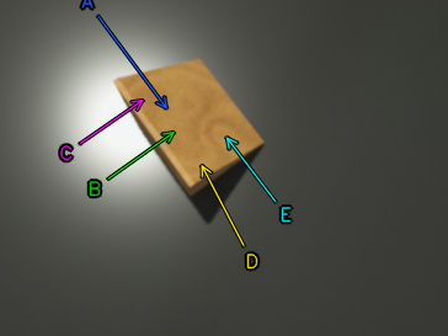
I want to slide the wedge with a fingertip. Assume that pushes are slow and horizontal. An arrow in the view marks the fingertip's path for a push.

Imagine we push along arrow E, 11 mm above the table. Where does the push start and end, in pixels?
From [275, 201] to [227, 138]

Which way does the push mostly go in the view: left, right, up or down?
up

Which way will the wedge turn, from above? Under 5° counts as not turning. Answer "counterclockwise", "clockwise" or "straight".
counterclockwise
